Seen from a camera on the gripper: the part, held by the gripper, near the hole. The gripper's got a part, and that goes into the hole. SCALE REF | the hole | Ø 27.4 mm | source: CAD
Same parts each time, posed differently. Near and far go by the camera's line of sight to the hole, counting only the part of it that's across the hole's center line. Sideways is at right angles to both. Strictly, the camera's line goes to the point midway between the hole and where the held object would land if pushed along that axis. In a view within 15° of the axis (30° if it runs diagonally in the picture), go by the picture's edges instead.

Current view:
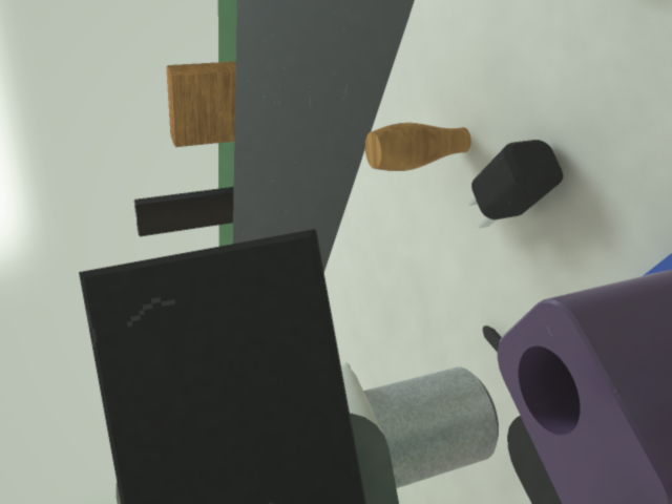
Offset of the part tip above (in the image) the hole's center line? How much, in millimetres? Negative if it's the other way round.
0.2

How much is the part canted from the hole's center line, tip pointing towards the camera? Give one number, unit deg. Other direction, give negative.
0

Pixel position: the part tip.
(474, 411)

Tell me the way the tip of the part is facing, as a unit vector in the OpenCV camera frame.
[0.92, -0.15, 0.35]

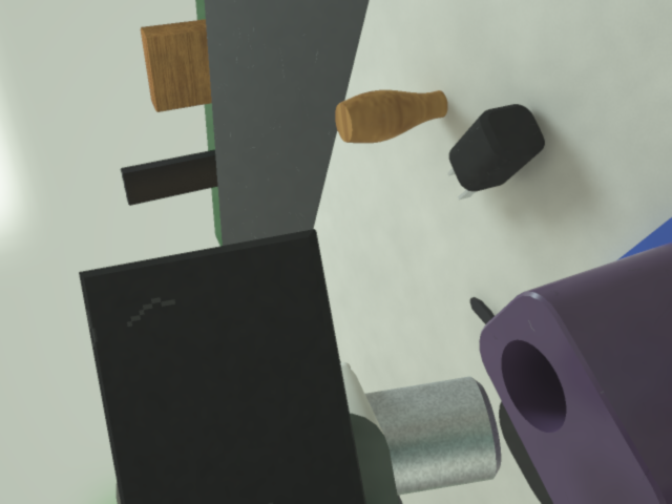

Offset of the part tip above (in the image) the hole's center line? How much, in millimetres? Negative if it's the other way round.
-5.2

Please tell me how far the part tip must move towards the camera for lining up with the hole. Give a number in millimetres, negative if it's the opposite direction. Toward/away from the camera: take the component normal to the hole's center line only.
-3.5

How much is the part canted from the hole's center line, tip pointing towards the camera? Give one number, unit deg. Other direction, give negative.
15

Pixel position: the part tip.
(487, 425)

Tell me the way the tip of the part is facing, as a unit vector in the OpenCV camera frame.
[0.99, -0.16, 0.02]

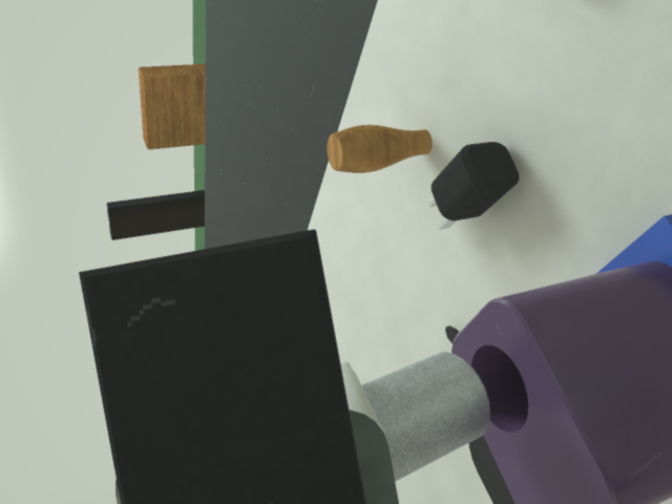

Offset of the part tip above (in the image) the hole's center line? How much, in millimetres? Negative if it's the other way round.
2.0

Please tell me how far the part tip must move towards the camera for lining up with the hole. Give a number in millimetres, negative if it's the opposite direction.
-0.9

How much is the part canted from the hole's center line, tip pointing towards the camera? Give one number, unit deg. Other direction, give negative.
-5

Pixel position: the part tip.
(461, 392)

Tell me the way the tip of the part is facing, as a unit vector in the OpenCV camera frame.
[0.84, -0.23, 0.49]

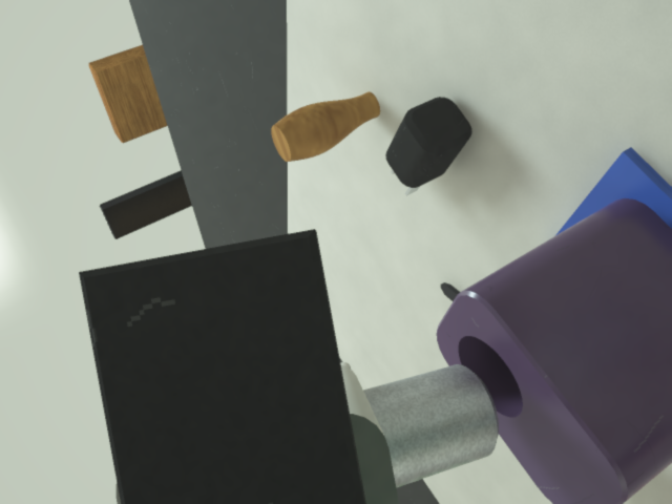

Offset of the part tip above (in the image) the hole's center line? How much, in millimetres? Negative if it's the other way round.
-5.2

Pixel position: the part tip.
(474, 408)

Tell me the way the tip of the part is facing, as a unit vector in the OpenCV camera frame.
[0.92, -0.17, 0.35]

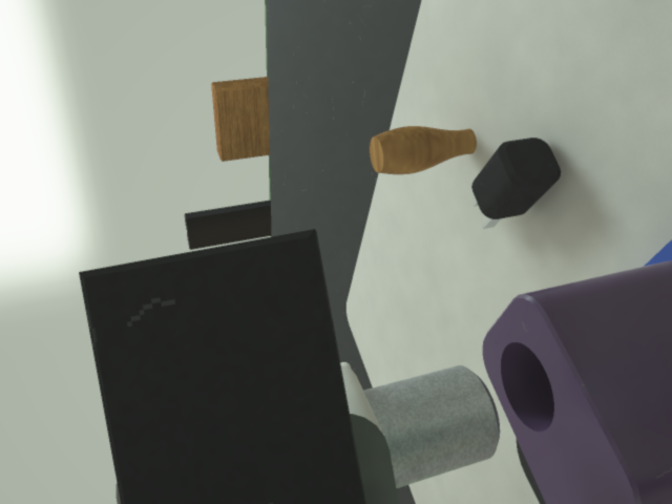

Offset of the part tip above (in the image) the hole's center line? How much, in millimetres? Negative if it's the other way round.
-2.8

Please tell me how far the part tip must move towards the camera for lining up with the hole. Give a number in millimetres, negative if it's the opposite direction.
-4.3

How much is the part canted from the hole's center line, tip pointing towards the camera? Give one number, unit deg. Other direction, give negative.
-2

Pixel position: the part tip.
(476, 409)

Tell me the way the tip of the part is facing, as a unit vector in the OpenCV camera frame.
[0.94, -0.17, 0.31]

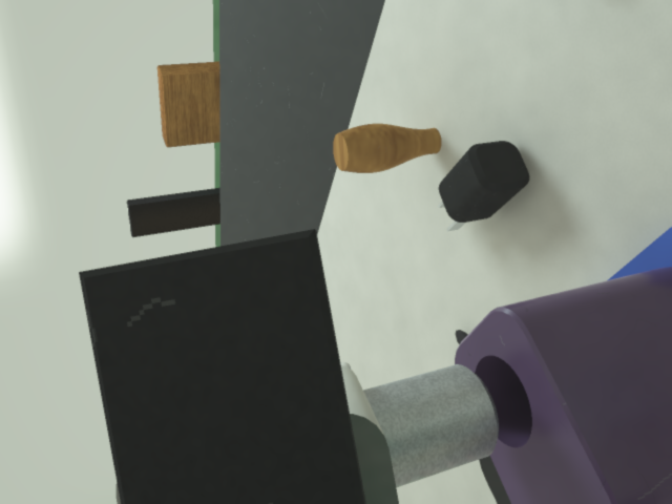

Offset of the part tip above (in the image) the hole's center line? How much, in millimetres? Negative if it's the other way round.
0.2

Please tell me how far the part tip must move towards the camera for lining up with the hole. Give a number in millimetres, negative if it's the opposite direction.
0.1

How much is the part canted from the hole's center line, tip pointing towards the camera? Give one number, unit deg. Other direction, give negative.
0

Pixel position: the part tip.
(474, 408)

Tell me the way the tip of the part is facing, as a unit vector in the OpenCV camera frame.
[0.92, -0.17, 0.35]

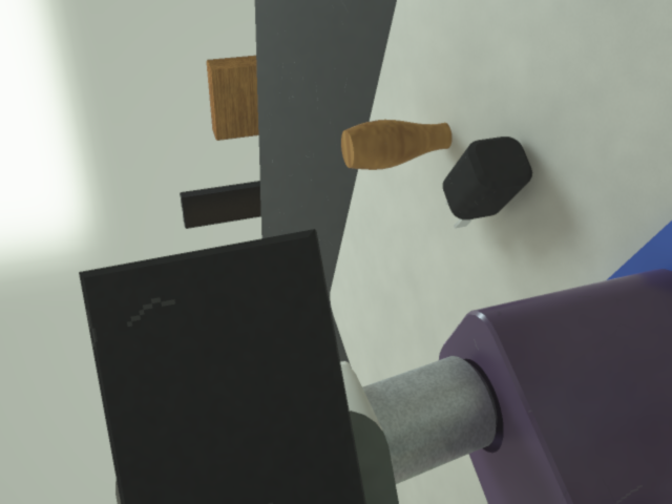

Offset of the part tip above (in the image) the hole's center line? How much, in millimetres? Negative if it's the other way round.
2.1

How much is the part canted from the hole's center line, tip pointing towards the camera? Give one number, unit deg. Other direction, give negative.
-4

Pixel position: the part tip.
(472, 398)

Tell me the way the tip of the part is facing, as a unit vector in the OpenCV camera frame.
[0.91, -0.23, 0.36]

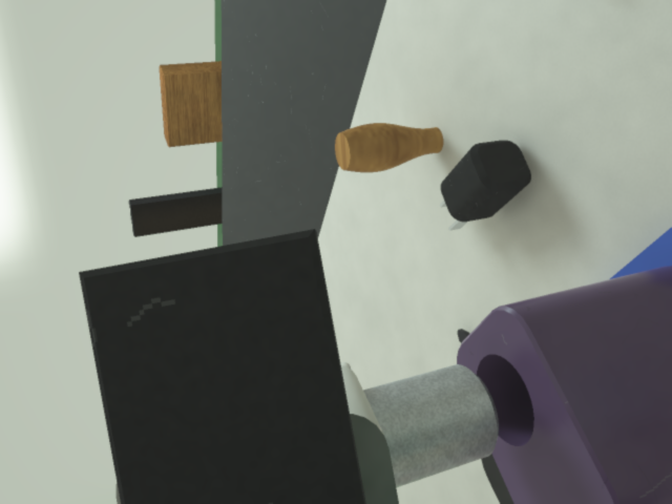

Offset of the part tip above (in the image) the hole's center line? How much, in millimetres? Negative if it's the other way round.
0.0

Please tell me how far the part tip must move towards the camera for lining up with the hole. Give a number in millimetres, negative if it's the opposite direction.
0.0

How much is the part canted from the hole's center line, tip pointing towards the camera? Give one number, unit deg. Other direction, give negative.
0

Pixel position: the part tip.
(474, 408)

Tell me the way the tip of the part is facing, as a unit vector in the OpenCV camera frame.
[0.92, -0.17, 0.35]
